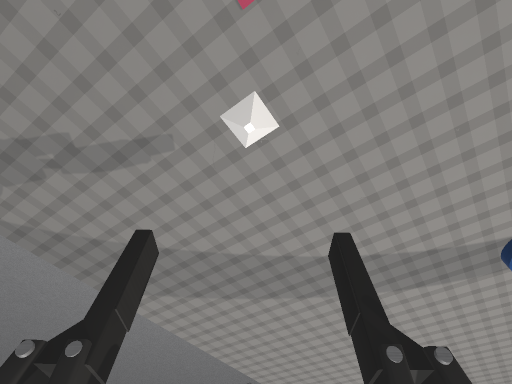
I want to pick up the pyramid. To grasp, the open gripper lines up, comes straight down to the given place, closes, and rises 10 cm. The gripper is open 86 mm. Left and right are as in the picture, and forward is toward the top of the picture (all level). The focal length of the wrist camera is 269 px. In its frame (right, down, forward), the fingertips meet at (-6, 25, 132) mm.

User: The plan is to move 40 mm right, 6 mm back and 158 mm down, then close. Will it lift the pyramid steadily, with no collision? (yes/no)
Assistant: no

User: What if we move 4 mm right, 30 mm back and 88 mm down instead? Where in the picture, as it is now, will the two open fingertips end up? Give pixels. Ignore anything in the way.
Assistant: (202, 187) and (307, 188)

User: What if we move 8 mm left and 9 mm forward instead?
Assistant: (134, 228) and (317, 231)
